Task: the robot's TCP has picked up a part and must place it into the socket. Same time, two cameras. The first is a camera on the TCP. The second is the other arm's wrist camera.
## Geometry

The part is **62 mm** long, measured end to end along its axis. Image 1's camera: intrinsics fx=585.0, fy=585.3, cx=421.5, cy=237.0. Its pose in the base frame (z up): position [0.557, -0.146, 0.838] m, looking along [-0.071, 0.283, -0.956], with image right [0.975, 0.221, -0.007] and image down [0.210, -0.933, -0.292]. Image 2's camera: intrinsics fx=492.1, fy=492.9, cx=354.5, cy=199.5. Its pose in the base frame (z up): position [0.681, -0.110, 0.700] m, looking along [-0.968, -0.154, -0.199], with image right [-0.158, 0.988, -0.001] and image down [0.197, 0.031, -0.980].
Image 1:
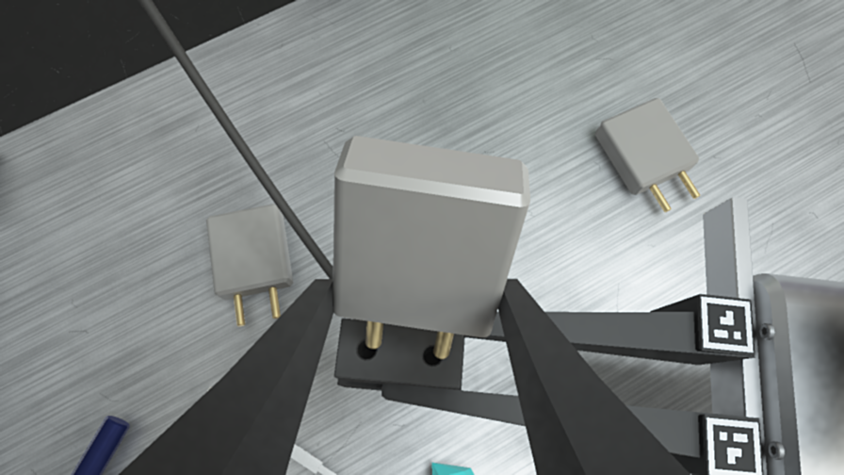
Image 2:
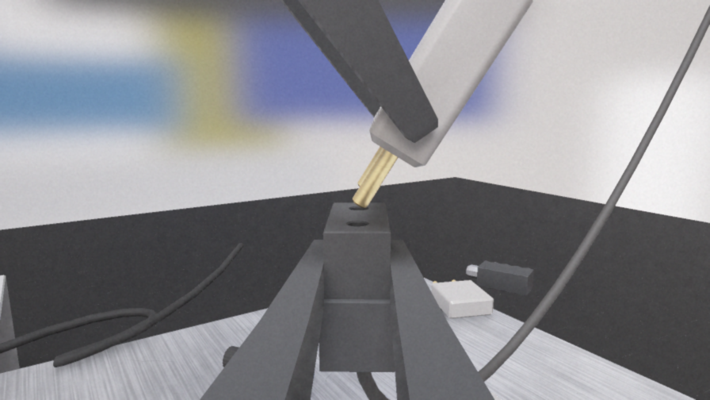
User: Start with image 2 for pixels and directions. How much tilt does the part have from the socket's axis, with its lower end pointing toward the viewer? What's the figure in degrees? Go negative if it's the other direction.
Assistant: -5
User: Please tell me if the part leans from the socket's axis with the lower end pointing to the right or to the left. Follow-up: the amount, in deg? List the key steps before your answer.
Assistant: Lower end at [360, 195]
50 mm back along its center line: [463, 33]
If it were straight, that would be at [360, 5]
The difference has a component of 101.6 px to the right
At about 3.91 px/mm, that's 101.6 / 3.91 = 26.0 mm
Its top leans asin(26.0 / 50) = 31° that way, so its lower end points to the left
Answer: left, 31°
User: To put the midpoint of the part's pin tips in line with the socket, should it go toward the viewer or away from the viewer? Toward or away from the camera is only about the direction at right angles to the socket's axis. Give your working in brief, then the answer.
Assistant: Lower end at [360, 195], socket at [358, 215]
Gap along the axis ≈ 6.3 mm
Pushed straight in, it lands at [360, 217]
Its miss has a component of 1.9 px toward the viewer
Scale that way ≈ 0.82 px/mm
Offset = 1.9 / 0.82 = 2.3 mm
Answer: away
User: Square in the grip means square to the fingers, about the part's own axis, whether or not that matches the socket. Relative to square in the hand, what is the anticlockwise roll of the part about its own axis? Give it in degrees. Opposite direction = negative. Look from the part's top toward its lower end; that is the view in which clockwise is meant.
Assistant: -5
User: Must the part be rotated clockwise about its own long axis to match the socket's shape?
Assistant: no
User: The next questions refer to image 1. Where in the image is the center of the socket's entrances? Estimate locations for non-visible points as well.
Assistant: [399, 352]
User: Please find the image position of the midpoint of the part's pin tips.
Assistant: [407, 348]
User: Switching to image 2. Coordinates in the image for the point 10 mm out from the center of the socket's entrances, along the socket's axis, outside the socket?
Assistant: [358, 180]
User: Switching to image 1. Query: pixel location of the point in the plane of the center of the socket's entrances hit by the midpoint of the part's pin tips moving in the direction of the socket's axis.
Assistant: [407, 350]
